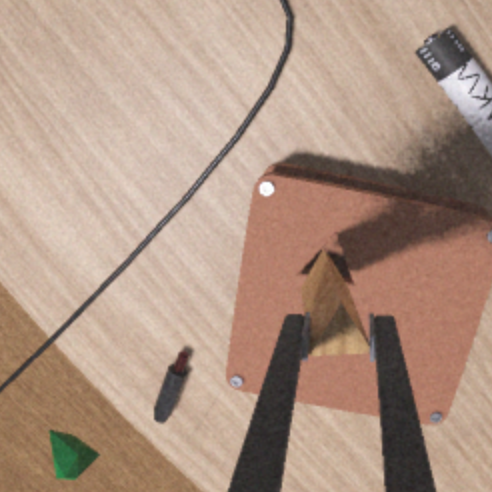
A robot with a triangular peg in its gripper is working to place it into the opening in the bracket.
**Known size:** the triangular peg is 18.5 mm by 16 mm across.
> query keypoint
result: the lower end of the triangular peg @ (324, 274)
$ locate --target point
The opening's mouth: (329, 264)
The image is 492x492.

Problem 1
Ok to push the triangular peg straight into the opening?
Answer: No. Swing the triangular peg's rear end 6.5° left and 4.4° farther from the camera, pivoting on its leading end. Turn it 11.8° clockwise, as seen from its rear end. Shift the triangular peg 2 mm right. Then slide it straight in.
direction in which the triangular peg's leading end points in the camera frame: [-0.10, -0.34, 0.94]
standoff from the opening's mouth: 13 mm
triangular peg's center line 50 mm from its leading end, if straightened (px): (317, 330)
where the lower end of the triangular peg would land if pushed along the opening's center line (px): (325, 262)
